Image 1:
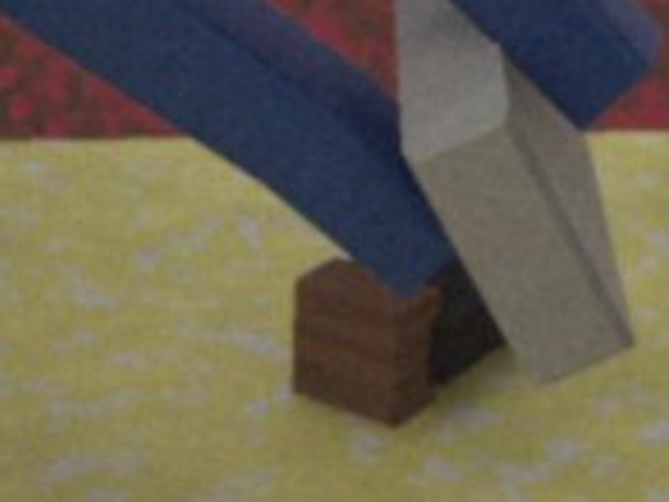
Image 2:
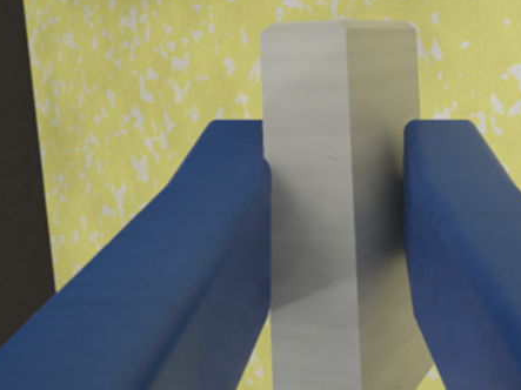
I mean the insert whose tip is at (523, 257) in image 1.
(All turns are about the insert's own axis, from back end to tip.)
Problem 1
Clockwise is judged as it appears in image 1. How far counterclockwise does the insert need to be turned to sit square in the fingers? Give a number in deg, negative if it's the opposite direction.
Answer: +20.9
